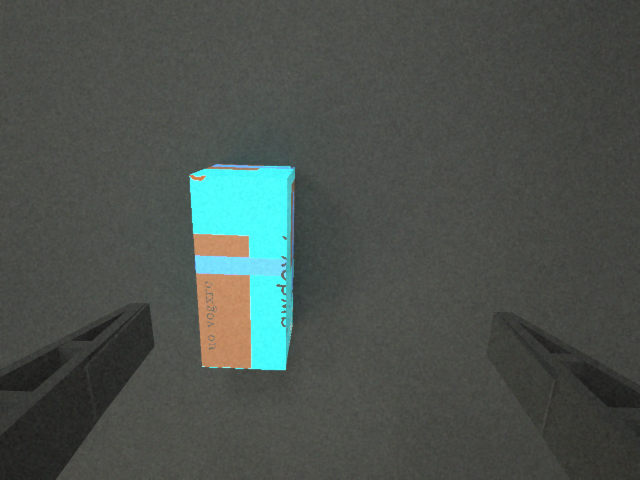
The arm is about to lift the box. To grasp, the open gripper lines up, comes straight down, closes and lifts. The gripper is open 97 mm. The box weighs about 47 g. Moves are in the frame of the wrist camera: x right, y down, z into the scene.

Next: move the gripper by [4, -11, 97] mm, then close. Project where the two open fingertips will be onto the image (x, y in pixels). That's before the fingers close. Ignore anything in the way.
[237, 264] and [416, 268]

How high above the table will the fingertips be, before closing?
18 mm

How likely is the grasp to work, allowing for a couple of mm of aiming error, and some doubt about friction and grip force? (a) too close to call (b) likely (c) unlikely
c

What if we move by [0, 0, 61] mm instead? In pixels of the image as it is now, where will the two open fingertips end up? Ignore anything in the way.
[212, 294] and [428, 300]

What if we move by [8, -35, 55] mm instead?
[226, 216] and [451, 222]

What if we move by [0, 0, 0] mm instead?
[152, 325] and [489, 333]

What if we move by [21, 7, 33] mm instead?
[246, 325] and [506, 331]

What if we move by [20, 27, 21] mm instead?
[237, 390] and [520, 398]

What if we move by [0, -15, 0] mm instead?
[152, 271] and [489, 280]
